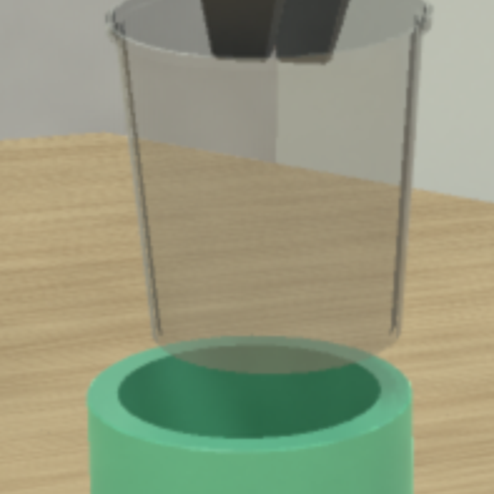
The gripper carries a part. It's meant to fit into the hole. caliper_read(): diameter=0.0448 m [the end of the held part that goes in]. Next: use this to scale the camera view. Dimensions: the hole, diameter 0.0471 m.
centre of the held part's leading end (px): [276, 327]
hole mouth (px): [248, 390]
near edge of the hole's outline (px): [249, 438]
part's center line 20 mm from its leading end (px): [273, 222]
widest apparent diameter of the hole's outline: 263 px
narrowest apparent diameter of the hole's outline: 93 px
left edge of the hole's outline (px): [117, 392]
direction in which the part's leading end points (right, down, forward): [0.06, 0.95, 0.30]
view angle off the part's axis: 69 degrees
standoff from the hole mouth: 10 mm
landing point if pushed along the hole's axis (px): [277, 379]
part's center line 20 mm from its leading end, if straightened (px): [274, 221]
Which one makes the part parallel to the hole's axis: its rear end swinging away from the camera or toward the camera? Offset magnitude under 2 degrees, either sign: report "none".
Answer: none
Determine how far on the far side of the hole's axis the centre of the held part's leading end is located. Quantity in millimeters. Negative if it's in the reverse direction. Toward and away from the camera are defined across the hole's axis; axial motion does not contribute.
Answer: 5
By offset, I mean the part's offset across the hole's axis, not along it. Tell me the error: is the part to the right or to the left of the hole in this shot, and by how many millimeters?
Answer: To the right, 5 millimeters
